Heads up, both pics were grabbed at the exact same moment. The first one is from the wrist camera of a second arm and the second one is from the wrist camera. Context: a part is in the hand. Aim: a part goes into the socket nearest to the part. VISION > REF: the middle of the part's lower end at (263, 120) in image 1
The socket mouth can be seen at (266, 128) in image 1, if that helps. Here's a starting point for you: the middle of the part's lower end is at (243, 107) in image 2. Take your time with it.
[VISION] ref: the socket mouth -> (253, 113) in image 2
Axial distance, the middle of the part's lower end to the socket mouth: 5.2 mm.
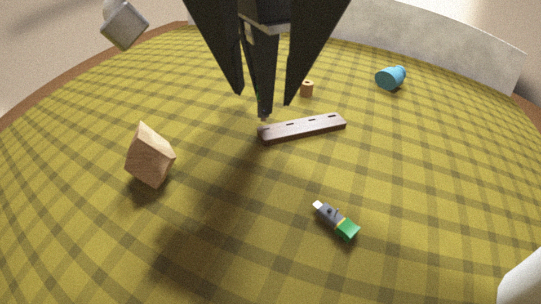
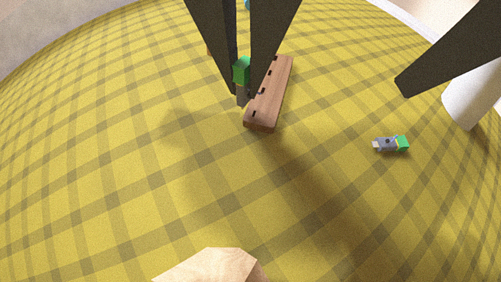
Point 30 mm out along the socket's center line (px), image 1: (266, 104)
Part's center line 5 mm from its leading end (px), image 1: (263, 117)
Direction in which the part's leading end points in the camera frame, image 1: [-0.01, 0.75, 0.66]
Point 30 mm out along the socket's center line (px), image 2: (256, 84)
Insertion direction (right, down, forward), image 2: [-0.04, 0.55, 0.83]
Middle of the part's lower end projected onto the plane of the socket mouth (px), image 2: (243, 111)
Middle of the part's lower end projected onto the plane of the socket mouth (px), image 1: (263, 124)
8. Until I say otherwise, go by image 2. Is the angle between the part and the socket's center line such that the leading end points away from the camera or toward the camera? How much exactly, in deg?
0°
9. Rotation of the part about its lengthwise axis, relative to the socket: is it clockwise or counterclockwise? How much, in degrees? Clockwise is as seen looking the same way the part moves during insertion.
Unclear from this view: probably between 33° clockwise and 7° counterclockwise. A closer look or another angle would help.
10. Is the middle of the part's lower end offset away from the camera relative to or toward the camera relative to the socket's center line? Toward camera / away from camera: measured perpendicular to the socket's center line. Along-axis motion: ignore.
Away
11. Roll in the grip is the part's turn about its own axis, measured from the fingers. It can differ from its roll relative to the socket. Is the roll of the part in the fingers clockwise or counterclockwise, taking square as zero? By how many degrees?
Can't tell exactly from this view: probably between 32° clockwise and 8° counterclockwise. A closer look or another angle would help.
